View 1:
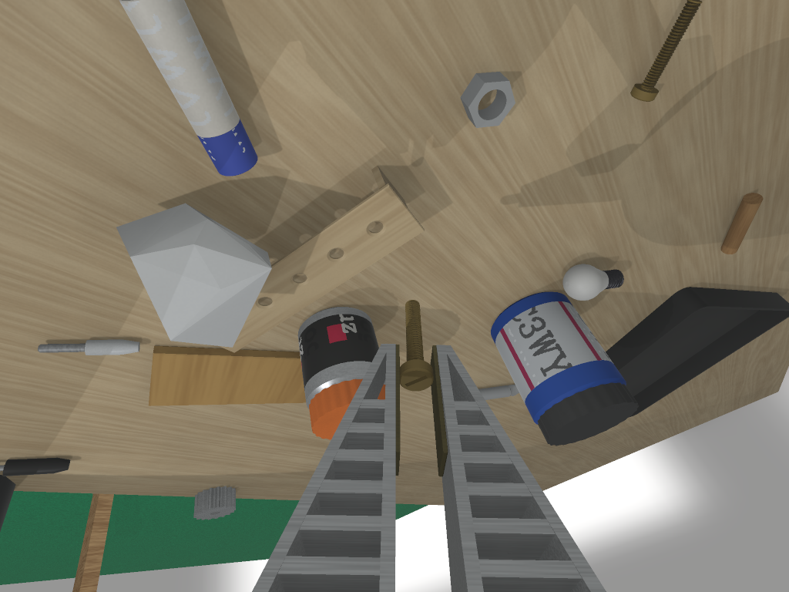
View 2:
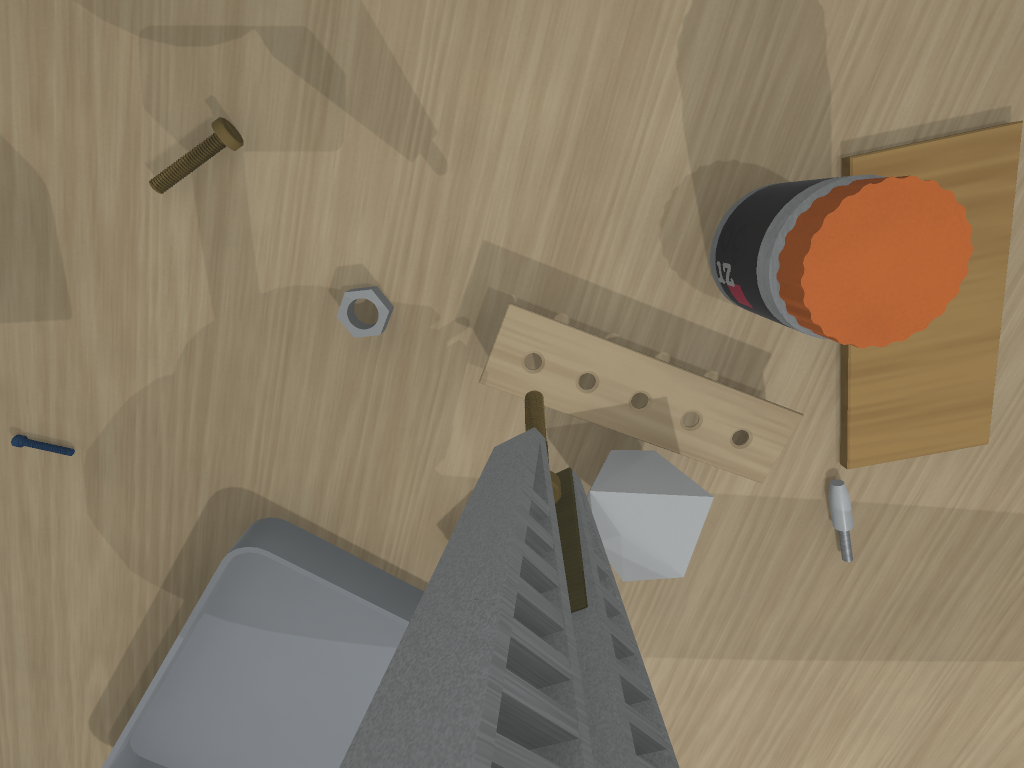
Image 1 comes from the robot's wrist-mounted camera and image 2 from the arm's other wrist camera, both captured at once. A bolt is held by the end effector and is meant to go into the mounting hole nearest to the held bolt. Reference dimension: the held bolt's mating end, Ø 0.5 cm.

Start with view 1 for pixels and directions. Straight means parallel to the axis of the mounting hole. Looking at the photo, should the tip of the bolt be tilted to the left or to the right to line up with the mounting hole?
To the left.

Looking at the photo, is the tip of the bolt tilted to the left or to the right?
To the right.

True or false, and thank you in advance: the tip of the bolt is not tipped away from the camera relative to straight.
False

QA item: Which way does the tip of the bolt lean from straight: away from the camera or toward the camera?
The tip leans 16° away from the camera.

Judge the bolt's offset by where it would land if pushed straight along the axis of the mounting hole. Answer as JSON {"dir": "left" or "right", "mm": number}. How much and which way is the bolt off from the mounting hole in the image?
{"dir": "right", "mm": 3}

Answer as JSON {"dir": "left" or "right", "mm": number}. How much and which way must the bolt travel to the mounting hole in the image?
{"dir": "left", "mm": 3}

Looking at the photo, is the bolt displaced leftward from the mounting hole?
No
